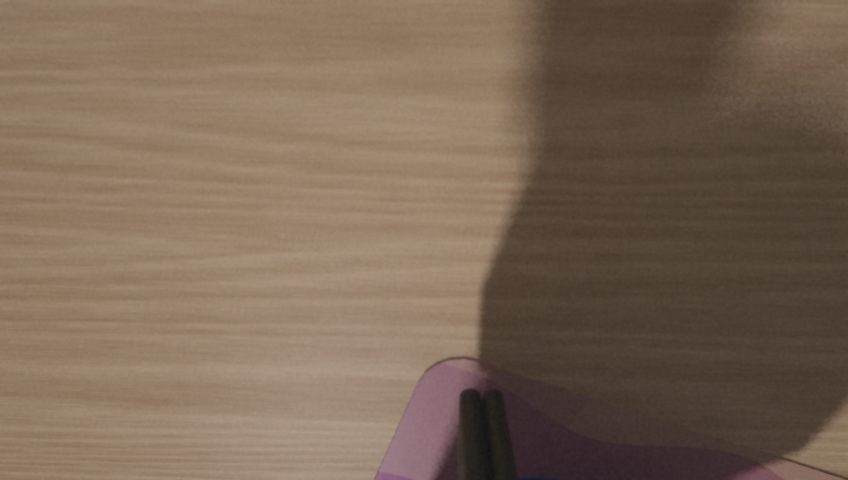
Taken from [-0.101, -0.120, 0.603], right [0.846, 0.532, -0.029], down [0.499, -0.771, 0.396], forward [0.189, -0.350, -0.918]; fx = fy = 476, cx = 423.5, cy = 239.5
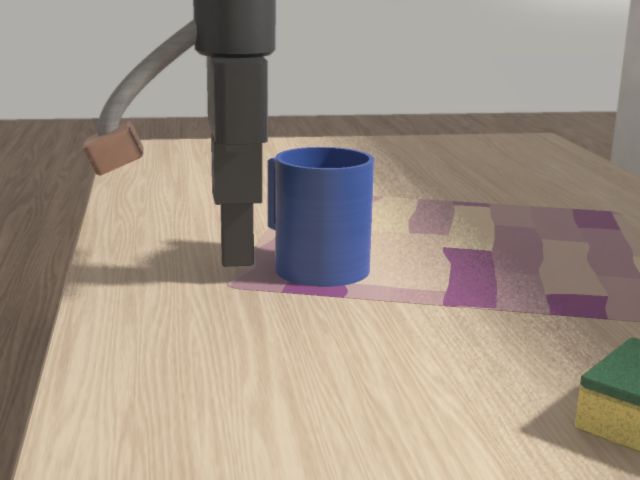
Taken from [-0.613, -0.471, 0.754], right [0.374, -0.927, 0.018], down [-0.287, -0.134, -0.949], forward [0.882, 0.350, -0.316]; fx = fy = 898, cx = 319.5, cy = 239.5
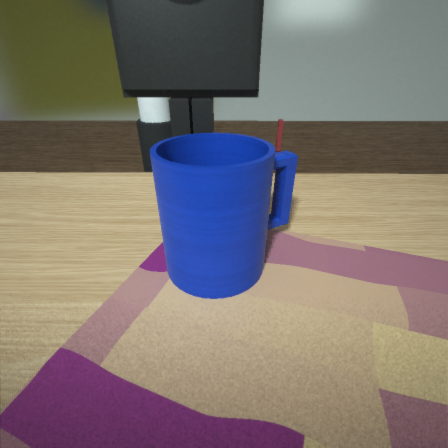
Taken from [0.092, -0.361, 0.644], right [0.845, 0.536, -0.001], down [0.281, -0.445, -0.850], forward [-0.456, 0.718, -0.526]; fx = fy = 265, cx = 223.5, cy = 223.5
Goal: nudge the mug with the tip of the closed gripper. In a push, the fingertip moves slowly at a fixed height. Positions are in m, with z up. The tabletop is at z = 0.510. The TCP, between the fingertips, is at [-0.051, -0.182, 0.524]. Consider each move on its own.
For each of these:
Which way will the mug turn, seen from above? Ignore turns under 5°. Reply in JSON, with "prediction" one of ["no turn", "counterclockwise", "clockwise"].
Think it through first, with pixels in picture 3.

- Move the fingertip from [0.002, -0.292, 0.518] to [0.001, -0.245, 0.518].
Center of mass: [222, 217]
Path: [159, 310] to [204, 265]
Looking along the push, its line passes 0.003 m left of the center of mass.
That leaves almost no lever to turn it.
Answer: {"prediction": "no turn"}

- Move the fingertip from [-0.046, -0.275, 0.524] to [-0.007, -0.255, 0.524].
Center of mass: [222, 217]
Path: [126, 259] to [186, 263]
Looking along the push, its line passes 0.023 m right of the center of mass.
Pushing on the right turns it counterclockwise.
Answer: {"prediction": "counterclockwise"}

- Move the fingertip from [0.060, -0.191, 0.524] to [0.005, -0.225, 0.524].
Center of mass: [222, 217]
Path: [309, 247] to [223, 246]
Looking along the push, its line passes 0.001 m left of the center of mass.
That leaves almost no lever to turn it.
Answer: {"prediction": "no turn"}
